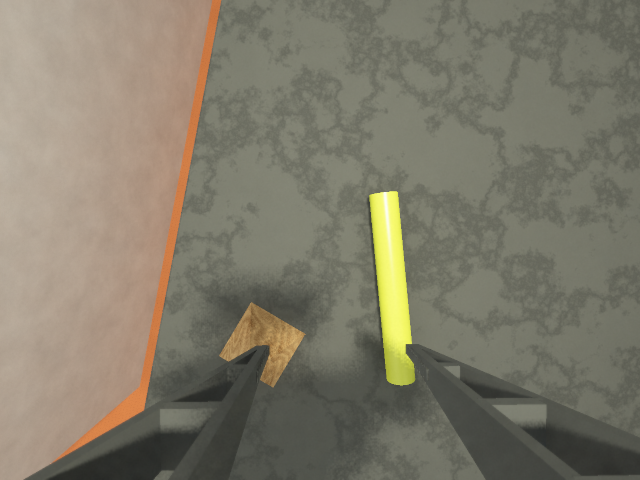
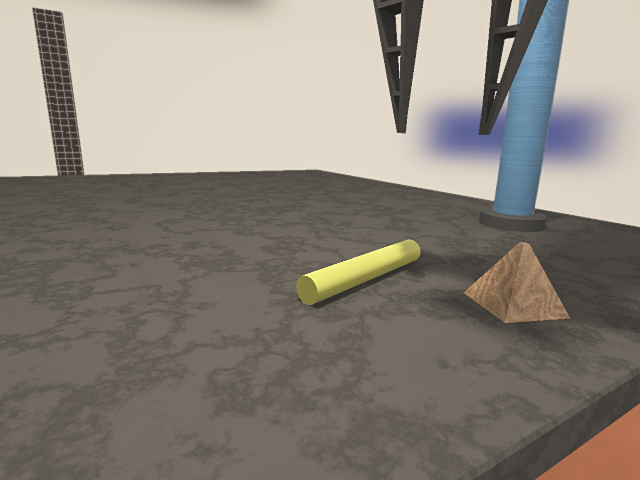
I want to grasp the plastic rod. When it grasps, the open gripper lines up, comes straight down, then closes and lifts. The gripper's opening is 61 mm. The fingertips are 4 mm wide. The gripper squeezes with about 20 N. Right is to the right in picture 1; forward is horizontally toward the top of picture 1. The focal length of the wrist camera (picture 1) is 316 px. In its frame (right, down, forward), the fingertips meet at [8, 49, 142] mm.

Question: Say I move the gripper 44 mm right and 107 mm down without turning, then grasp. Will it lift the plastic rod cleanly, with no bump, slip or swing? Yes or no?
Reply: No

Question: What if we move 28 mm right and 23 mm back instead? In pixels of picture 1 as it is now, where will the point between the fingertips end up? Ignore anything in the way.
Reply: [399, 399]

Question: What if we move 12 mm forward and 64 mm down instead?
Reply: [330, 294]

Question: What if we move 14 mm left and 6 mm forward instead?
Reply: [305, 335]

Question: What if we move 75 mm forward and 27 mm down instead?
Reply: [334, 190]
